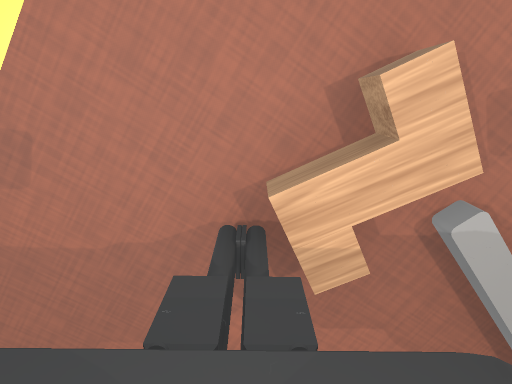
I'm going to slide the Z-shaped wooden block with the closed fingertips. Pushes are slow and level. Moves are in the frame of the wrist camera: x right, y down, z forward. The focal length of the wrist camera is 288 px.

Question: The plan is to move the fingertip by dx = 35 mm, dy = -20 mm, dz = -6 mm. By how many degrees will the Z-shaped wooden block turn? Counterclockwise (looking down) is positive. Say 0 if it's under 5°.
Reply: 0
